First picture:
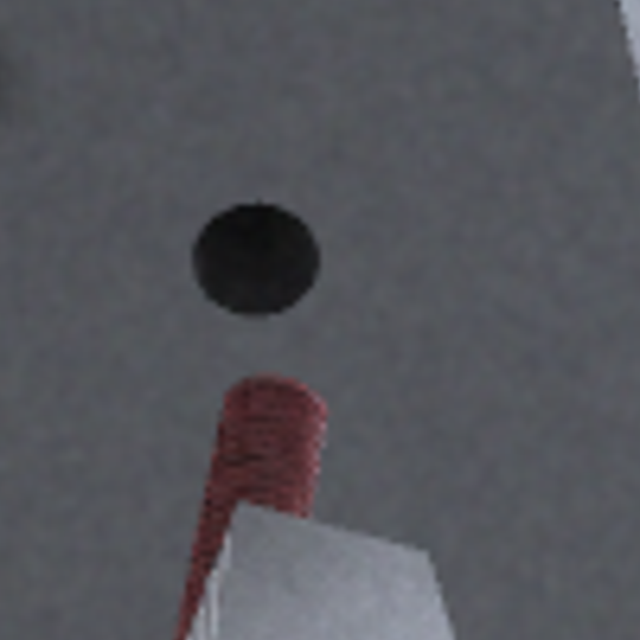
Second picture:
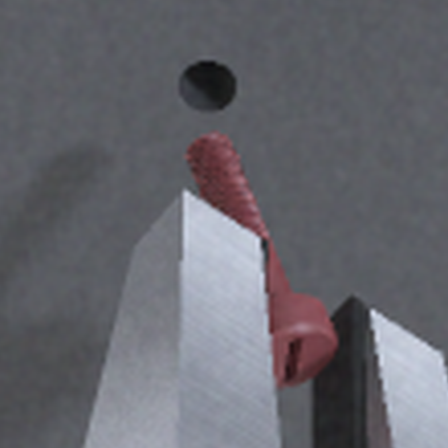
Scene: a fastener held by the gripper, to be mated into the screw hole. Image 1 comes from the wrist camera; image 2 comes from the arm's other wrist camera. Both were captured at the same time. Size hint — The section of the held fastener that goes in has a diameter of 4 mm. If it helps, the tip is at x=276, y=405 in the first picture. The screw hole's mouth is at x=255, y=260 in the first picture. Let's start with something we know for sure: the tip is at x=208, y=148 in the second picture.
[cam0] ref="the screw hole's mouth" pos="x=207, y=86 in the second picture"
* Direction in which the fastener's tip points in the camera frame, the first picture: [0.16, -0.78, 0.60]
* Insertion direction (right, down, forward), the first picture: [-0.01, -0.49, 0.87]
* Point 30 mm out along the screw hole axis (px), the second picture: x=196, y=281
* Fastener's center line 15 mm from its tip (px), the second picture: x=263, y=285
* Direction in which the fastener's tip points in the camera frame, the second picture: [-0.31, -0.77, 0.56]
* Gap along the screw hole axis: 11.2 mm
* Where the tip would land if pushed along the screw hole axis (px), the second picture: x=212, y=81
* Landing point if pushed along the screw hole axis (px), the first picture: x=270, y=264
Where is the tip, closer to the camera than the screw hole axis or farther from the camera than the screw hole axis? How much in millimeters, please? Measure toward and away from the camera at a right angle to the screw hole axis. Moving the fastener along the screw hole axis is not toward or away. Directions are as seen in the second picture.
0.5 mm closer
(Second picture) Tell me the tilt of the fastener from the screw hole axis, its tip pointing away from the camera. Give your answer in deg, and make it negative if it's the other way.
-16
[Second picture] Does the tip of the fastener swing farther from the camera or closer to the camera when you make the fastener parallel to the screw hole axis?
Farther
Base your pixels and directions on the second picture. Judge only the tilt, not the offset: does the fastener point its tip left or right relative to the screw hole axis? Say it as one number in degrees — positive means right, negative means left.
-19
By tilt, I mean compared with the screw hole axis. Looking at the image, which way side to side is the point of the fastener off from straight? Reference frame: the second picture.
Left
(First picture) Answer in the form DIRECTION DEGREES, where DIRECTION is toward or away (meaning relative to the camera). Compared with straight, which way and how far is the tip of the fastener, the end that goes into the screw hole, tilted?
toward 23
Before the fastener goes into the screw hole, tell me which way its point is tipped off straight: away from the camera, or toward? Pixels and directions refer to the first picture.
Toward
